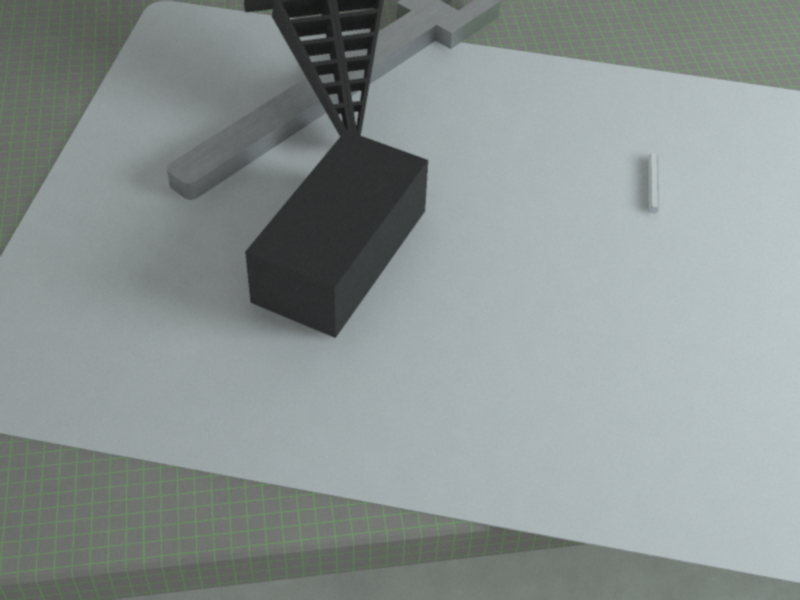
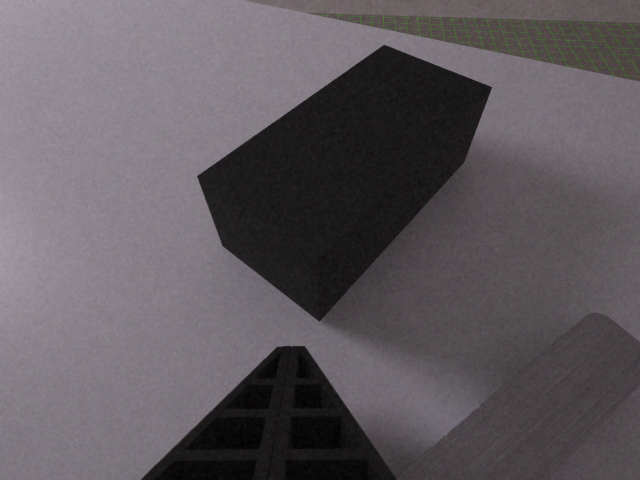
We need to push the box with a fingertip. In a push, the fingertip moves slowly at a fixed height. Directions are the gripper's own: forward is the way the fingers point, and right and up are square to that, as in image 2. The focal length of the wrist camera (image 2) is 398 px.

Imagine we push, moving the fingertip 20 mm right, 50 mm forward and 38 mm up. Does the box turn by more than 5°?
No

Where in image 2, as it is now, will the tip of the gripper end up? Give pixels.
(346, 210)

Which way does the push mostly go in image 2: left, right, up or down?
up

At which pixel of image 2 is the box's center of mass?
(355, 167)
